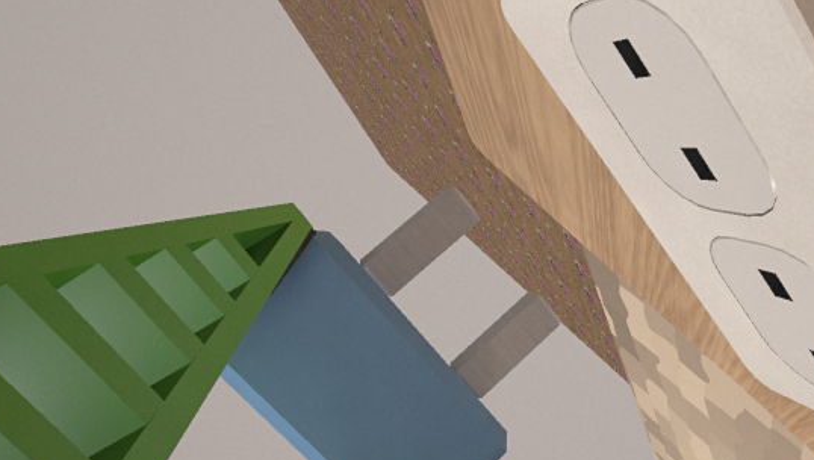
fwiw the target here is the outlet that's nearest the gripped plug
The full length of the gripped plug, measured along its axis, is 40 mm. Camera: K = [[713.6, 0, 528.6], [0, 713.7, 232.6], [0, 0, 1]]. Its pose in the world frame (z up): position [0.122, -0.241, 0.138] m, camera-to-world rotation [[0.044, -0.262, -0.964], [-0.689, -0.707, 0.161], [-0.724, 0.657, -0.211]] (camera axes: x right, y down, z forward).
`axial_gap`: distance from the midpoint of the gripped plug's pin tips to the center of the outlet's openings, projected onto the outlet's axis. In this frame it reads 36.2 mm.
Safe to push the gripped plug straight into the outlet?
Yes. It's lined up and straight, so slide it straight in.
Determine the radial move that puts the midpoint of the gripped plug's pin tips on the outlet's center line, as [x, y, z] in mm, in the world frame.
[-0.1, -0.2, 0.0]
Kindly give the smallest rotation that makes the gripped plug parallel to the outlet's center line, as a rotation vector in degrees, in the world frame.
[1, 0, 0]
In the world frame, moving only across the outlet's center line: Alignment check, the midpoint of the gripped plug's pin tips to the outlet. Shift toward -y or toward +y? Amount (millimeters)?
0.2 mm -y
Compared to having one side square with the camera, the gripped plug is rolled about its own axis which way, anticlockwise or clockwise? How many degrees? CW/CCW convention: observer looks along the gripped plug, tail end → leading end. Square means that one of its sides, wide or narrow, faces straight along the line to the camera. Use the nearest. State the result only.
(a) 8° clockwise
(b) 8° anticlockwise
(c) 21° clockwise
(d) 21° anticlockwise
c
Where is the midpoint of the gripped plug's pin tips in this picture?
[507, 255]
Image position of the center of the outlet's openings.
[666, 113]
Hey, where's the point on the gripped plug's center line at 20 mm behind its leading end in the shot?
[409, 342]
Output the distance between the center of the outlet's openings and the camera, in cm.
12.3 cm
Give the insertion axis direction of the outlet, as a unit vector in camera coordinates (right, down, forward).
[0.72, -0.66, 0.21]
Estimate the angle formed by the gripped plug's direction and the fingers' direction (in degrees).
63
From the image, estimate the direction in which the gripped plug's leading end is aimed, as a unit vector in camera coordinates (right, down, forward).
[0.73, -0.65, 0.22]
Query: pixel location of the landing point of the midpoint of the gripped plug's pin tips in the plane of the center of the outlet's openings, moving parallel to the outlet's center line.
[665, 112]
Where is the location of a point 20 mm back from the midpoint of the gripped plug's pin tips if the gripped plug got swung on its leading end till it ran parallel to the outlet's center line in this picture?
[410, 343]
